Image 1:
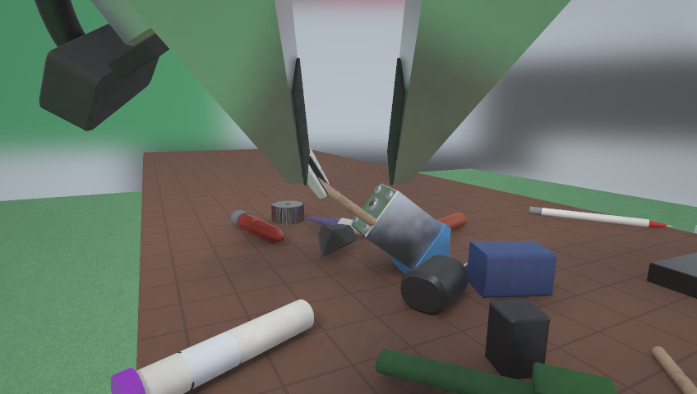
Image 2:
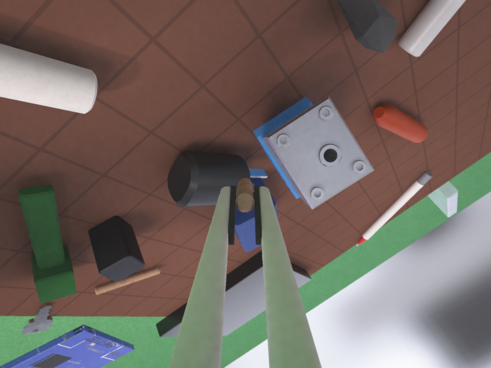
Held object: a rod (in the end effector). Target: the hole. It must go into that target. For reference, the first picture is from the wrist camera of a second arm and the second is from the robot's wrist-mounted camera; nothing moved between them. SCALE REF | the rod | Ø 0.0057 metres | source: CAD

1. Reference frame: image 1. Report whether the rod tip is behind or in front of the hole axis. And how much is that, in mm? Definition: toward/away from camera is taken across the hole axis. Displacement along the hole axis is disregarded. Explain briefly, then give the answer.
Image 1: tip at (373, 223), hole at (371, 202)
Image 2: tip at (244, 184), hole at (330, 155)
Let g be the gap along the axis, d the offset away from image 1's camera, and s the offset downward in image 1
s ≈ 10.0 mm
In image 1 it looks -8.7 mm out along the axis: 0.92 g + 0.4 d - 0.01 s = -8.7
In image 2 it looks 17.3 mm across the axis (down is positive): -0.65 d - 0.76 s = 17.3
Solving: g = 7.3 mm, d = -38.3 mm
Answer: 38.3 mm in front
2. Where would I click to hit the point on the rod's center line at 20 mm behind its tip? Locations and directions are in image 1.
(349, 205)
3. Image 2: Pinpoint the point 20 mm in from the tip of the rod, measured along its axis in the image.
(244, 190)
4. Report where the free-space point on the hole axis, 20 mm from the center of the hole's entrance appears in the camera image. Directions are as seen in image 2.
(342, 157)
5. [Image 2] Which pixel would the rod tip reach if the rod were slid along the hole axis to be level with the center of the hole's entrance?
(244, 182)
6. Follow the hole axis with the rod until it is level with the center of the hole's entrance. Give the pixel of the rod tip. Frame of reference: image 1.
(382, 229)
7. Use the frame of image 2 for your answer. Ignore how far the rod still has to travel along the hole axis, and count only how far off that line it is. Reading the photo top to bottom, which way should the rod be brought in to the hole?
Toward the top
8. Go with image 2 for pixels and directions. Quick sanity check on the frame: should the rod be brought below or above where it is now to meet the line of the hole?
Above
